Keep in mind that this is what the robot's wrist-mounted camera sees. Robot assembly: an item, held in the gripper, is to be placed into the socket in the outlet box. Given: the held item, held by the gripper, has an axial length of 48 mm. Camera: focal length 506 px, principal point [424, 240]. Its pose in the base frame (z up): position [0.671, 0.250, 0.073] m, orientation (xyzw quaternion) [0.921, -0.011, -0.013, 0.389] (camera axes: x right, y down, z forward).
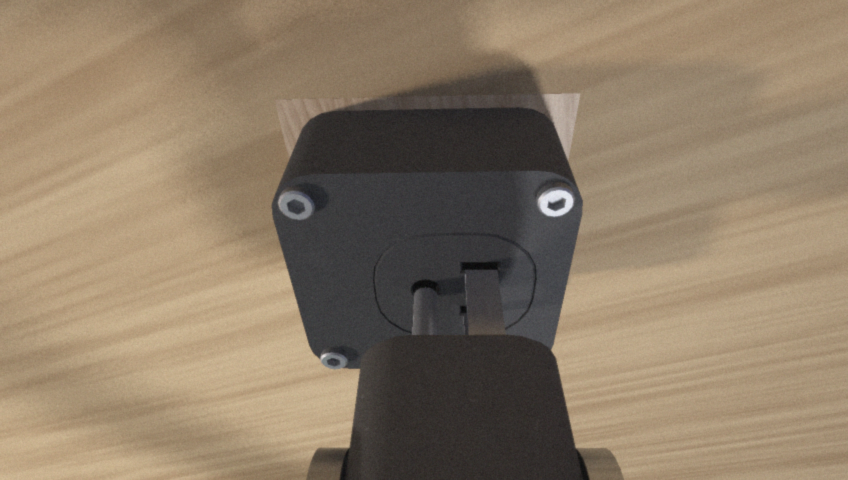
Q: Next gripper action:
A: It's lined up and straight, so push it straight in.
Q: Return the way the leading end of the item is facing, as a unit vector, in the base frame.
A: [0.00, -0.09, -1.00]
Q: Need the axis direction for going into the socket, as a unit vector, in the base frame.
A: [0.00, -0.09, -1.00]
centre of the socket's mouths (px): [454, 290]
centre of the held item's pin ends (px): [454, 293]
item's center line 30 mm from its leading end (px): [459, 430]
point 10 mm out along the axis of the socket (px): [455, 327]
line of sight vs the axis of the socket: 46°
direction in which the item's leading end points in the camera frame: [0.02, -0.65, 0.76]
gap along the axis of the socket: 1.1 mm
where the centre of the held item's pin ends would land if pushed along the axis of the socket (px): [454, 290]
